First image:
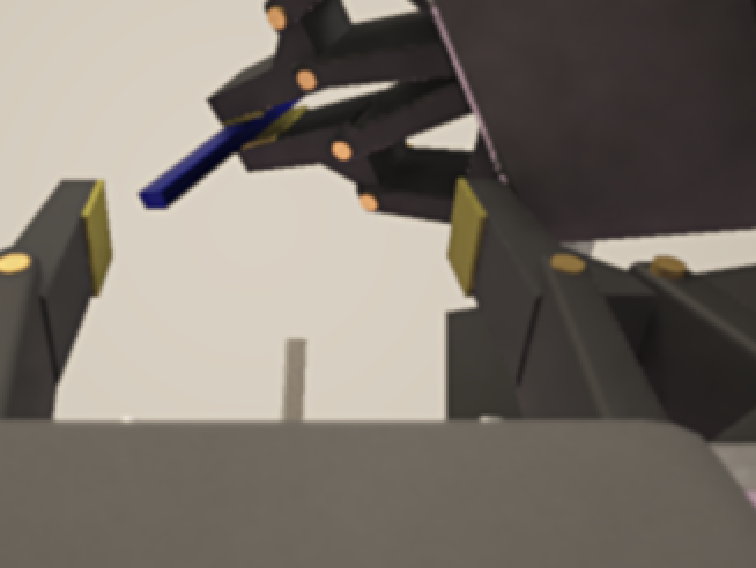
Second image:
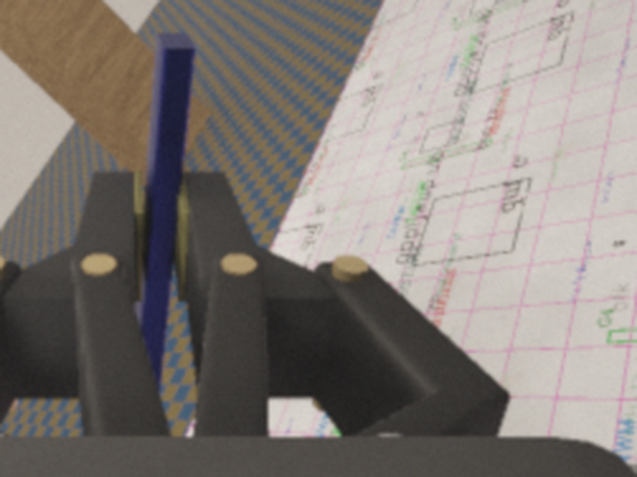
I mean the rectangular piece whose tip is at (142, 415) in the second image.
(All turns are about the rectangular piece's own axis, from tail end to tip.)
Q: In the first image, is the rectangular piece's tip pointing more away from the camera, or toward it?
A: Toward

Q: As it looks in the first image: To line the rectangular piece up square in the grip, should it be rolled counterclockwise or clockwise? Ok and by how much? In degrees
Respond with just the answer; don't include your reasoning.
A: Counterclockwise, 6 degrees

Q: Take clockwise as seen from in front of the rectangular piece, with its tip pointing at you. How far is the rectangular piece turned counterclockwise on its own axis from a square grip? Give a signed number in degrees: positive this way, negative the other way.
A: -6
